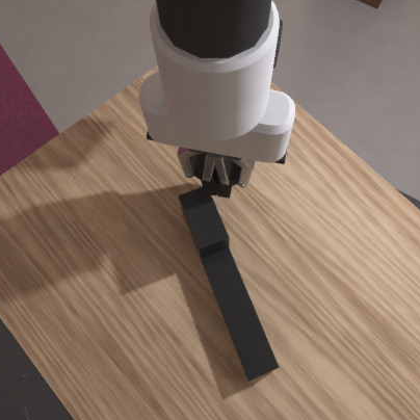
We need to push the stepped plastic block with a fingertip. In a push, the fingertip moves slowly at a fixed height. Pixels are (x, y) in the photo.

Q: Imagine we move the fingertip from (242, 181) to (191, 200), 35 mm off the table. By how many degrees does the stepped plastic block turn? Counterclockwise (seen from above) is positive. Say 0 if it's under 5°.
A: 21
